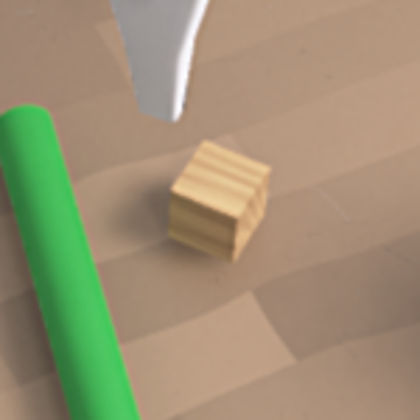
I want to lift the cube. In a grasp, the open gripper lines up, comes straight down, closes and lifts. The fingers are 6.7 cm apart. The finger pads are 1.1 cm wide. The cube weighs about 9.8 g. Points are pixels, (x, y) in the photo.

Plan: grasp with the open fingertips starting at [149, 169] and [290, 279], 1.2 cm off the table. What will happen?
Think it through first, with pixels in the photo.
Way in: clear.
The fingers overlap it by 1.3 cm from their tips.
Width at the pads: 2.7 cm
Once gripped, the pads press on it about 10° from head-on.
Weight: about 9.8 g
Center of mass: [218, 202], 0.8 cm horizontally from the middle of where it's gripped
The pads can hold that.
Answer: It's held firmly, and lifts cleanly.
